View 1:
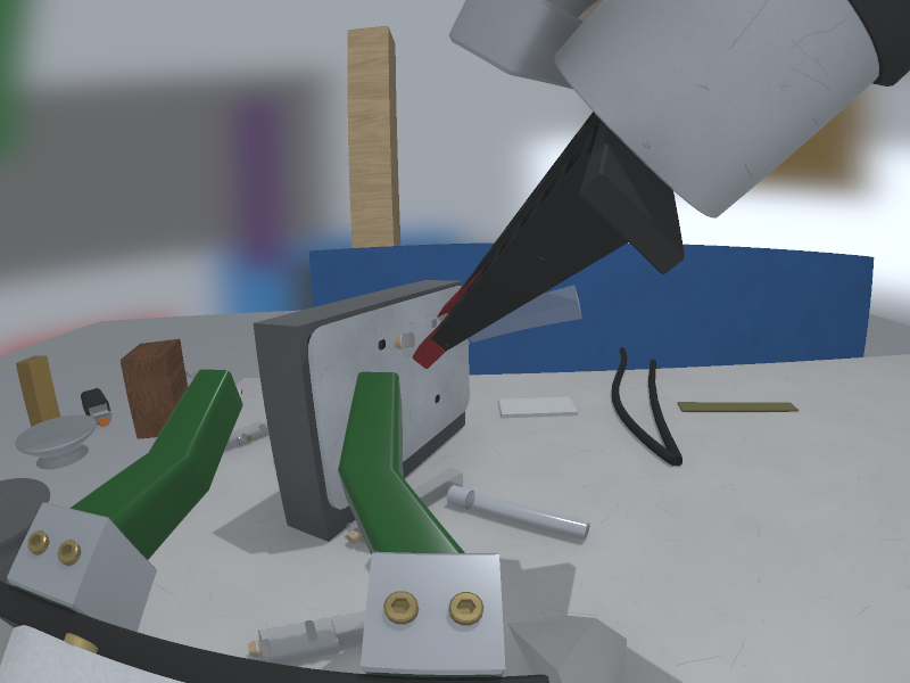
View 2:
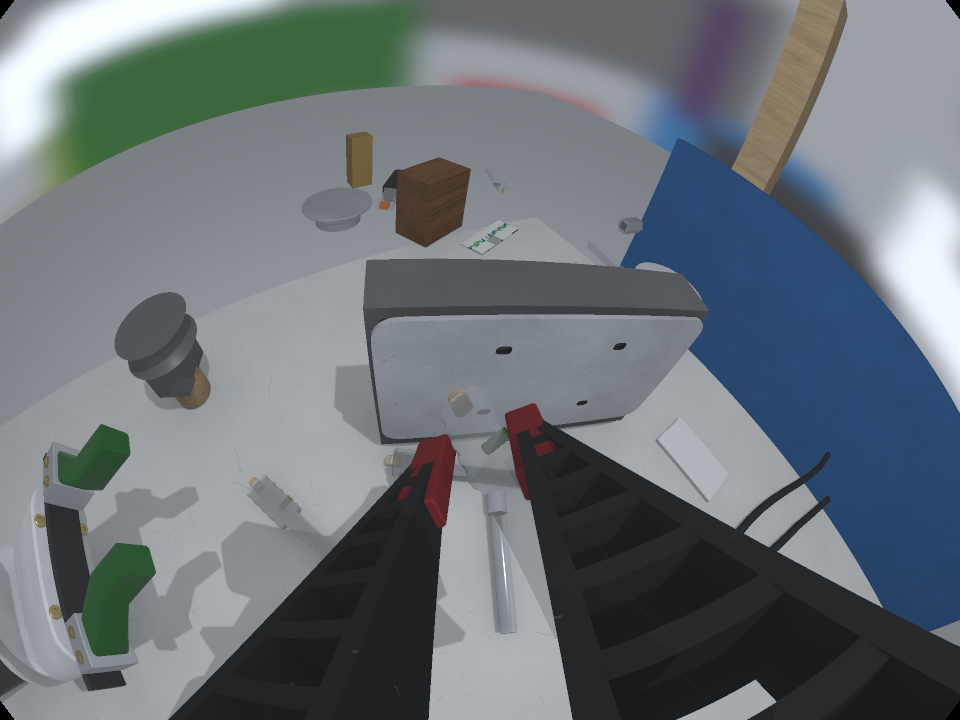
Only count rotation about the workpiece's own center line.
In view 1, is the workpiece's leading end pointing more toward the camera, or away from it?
Away
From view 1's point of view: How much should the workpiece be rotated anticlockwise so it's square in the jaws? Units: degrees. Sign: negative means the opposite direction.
-18
